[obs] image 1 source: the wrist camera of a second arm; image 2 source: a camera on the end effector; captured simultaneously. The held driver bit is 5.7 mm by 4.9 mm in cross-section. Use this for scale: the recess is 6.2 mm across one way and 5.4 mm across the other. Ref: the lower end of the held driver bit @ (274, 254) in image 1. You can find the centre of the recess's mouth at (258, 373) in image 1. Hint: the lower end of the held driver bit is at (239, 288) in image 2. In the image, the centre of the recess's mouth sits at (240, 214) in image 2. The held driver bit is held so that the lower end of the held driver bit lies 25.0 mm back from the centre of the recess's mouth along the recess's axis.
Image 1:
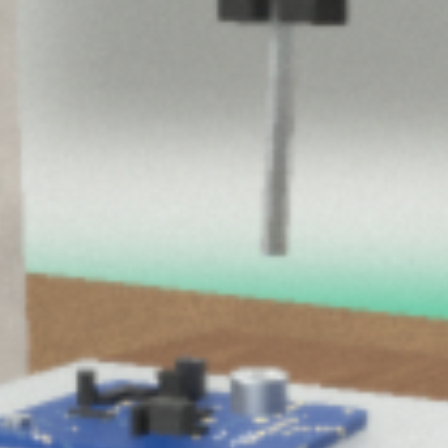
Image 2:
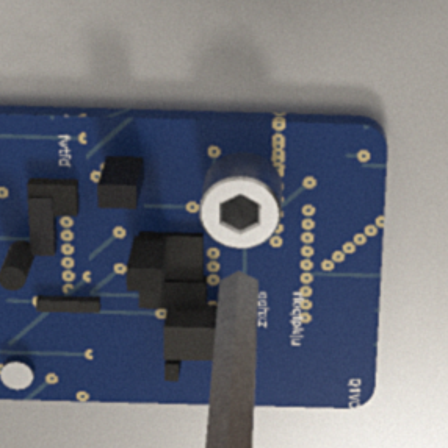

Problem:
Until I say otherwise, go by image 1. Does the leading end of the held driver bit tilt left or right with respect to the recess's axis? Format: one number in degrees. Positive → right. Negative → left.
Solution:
-2.4

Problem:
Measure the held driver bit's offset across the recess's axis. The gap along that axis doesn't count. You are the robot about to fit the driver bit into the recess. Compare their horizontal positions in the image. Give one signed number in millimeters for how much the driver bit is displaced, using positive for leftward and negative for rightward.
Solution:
-3 mm

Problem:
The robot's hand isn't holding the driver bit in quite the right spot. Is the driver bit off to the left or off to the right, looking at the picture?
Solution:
It's off to the right.

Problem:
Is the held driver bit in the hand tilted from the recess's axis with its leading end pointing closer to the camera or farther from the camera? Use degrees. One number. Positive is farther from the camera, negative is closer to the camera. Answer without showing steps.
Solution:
-1.2

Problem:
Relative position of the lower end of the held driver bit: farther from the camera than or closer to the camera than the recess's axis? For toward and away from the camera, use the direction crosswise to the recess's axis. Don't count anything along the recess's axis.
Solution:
Farther

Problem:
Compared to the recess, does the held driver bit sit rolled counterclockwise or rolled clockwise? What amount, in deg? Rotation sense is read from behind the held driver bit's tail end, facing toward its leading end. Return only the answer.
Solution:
Counterclockwise, 1.8°

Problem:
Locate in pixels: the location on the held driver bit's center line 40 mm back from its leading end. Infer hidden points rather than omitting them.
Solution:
(282, 60)

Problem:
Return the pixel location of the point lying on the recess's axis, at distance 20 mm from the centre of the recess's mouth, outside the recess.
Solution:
(259, 280)

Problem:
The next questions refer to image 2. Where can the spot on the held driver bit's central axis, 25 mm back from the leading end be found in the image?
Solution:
(231, 410)

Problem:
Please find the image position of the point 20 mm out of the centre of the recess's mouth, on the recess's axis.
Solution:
(231, 292)

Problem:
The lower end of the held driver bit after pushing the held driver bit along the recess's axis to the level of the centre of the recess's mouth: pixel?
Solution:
(249, 190)

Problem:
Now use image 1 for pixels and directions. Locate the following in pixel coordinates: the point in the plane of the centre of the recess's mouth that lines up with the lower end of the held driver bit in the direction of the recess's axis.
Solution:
(273, 371)

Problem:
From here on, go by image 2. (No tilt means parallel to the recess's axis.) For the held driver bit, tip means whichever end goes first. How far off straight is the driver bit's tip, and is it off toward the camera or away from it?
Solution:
2.2°, away from the camera

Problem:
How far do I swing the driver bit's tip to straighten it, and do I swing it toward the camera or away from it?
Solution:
2.2°, toward the camera
